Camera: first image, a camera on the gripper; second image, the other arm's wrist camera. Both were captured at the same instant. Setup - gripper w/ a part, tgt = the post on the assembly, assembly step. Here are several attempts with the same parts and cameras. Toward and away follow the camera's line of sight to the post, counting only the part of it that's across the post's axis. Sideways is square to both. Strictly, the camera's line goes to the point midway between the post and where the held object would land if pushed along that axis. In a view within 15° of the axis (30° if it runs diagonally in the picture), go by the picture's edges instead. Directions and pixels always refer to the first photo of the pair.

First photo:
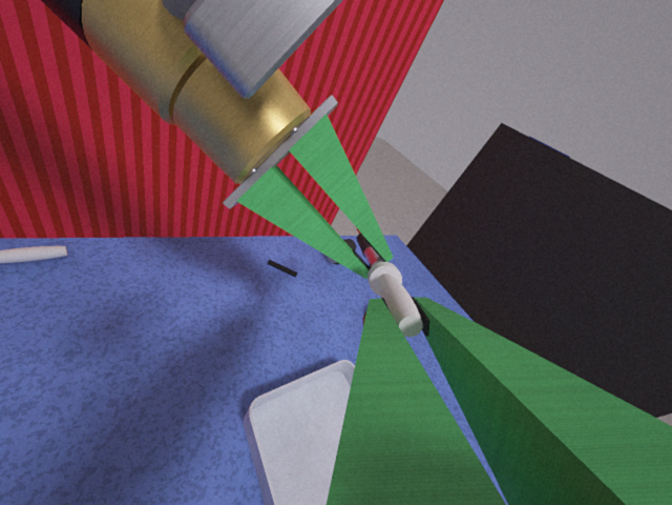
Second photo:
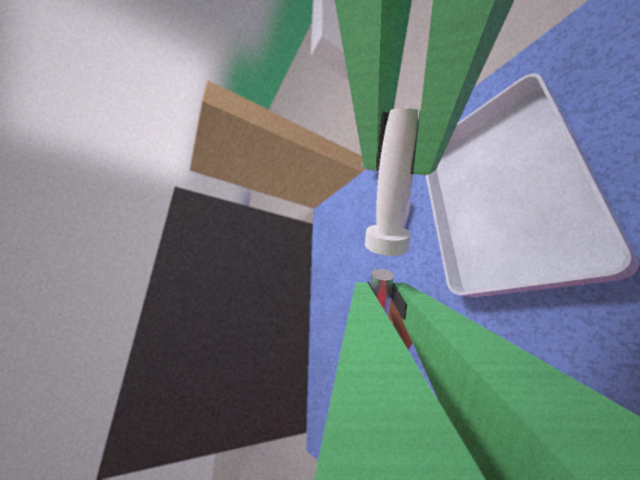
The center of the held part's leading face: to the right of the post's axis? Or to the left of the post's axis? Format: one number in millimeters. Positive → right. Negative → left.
0.0
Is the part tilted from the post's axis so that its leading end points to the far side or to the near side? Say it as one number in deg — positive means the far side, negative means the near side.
0
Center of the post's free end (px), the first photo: (378, 268)
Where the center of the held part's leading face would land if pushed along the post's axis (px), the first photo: (378, 268)

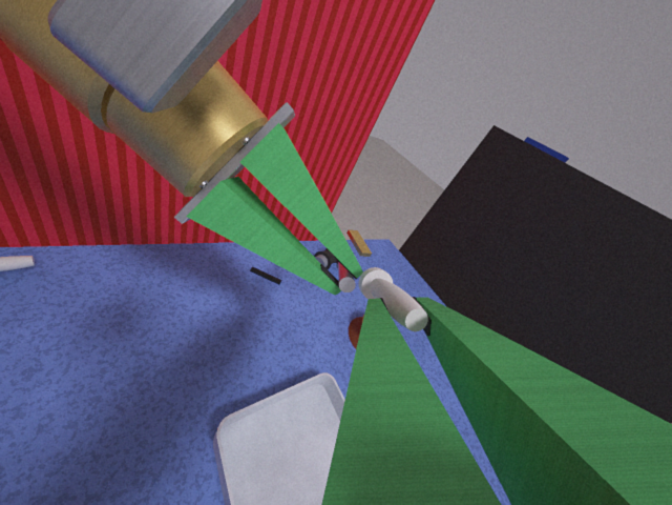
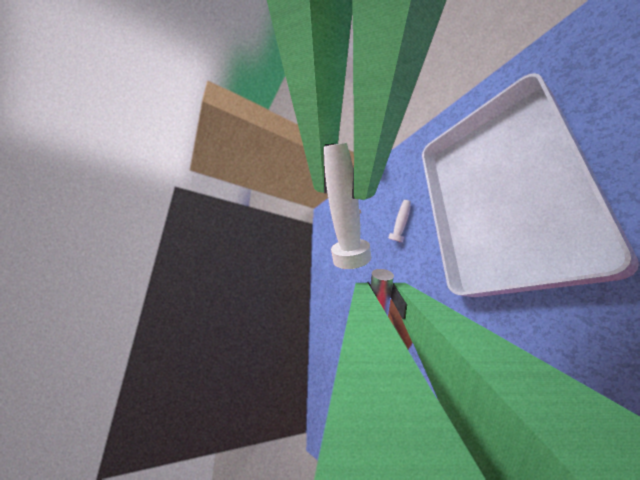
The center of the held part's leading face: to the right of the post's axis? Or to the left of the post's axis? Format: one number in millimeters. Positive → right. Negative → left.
17.9
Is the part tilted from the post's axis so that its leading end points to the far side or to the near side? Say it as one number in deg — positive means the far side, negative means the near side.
4
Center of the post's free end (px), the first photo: (347, 285)
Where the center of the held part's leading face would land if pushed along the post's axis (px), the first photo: (372, 280)
